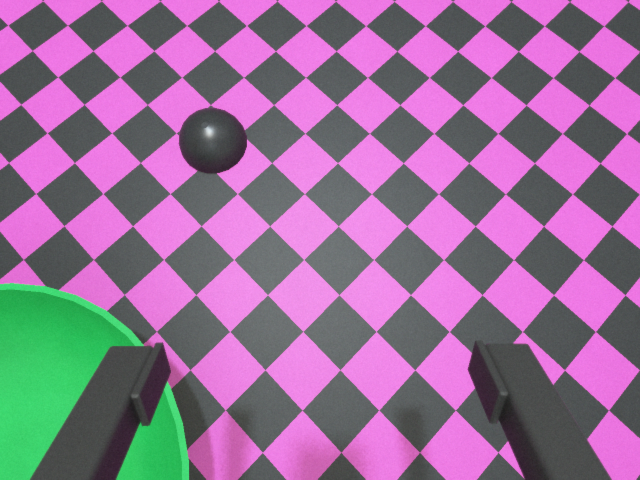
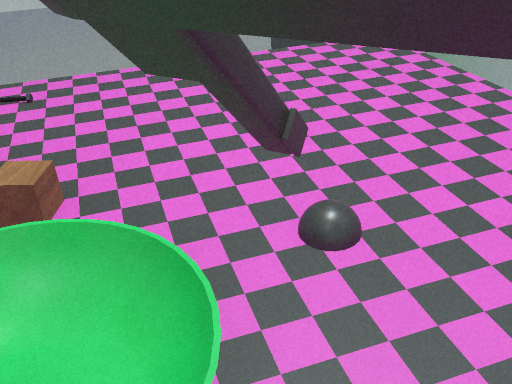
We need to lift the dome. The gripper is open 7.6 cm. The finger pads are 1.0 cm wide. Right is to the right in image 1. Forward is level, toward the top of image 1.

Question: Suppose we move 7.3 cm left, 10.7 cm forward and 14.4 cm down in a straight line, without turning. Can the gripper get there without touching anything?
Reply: No
